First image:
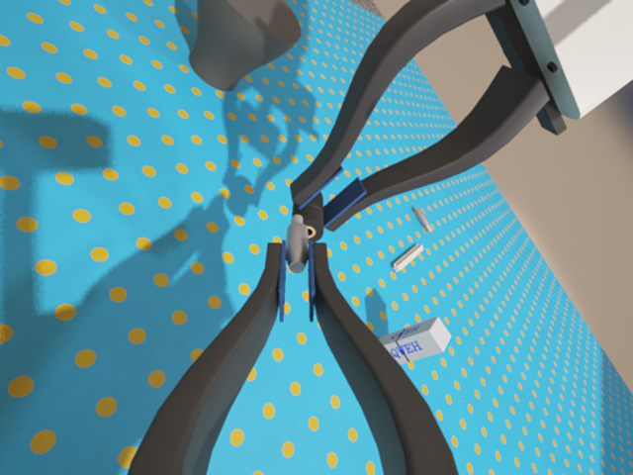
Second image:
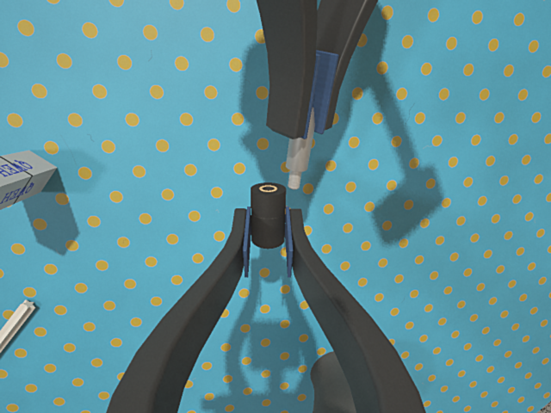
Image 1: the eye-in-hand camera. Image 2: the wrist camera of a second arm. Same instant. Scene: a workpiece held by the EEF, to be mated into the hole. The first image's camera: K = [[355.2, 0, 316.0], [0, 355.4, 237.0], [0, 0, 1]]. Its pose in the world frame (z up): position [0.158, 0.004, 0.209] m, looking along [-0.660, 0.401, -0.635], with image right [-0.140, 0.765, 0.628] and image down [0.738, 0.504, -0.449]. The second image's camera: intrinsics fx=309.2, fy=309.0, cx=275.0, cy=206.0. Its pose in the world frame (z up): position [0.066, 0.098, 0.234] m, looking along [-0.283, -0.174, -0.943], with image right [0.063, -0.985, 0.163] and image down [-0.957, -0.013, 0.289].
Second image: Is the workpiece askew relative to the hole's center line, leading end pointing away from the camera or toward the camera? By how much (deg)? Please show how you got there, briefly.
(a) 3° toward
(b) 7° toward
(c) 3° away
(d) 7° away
If it were straight, the workpiece would be seen about 69° from end-on
It's seen about 62° from end-on
Its back end leans 69 - 62 = 7° toward the camera, so its leading end points away from the camera
Final answer: d
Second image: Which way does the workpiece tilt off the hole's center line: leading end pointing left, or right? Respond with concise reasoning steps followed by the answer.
Leading end at x=293, y=187
20 mm back along its center line: x=299, y=148
If it were straight, that would be at x=295, y=146
The difference has a component of 4.2 px right
At about 2.23 px/mm, that's 4.2 / 2.23 = 1.9 mm
Its back end leans asin(1.9 / 20) = 5° that way, so its leading end points left
Final answer: Left
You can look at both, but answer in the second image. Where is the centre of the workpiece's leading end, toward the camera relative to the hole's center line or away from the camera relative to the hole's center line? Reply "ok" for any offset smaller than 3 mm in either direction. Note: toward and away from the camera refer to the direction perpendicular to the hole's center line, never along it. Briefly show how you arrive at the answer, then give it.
The second image: leading end at x=293, y=187, hole at x=268, y=188
The first image: leading end at x=297, y=218, hole at x=307, y=232
Let g be the gap along the axis, d the offset away from the second image's camera, and s the offset to the right in the second image
s ≈ 12.3 mm
In the second image it looks 0.5 mm out along the axis: 0.93 g + 0.36 d - 0.02 s = 0.5
In the first image it looks -5.2 mm across the axis (right is positive): -0.74 d - 0.67 s = -5.2
Solving: g = 2.4 mm, d = -4.1 mm
Final answer: Toward
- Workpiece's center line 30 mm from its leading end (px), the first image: x=297, y=255
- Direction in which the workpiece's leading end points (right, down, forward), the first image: [-0.04, -0.59, 0.81]
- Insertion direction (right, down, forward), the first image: [0.00, -0.71, 0.71]
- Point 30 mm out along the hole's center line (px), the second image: x=268, y=127
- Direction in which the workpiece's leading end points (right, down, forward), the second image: [-0.10, 0.84, 0.53]
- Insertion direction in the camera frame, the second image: [-0.01, 0.91, 0.41]
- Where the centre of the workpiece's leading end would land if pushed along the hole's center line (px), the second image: x=293, y=192
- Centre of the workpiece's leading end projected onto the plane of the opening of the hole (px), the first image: x=297, y=215
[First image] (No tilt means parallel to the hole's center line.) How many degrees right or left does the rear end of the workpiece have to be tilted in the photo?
2° left.
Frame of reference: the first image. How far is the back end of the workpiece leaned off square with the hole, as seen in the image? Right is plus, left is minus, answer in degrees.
2°
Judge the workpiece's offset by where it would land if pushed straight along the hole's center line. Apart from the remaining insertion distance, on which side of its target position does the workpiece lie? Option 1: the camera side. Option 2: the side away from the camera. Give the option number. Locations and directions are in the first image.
1
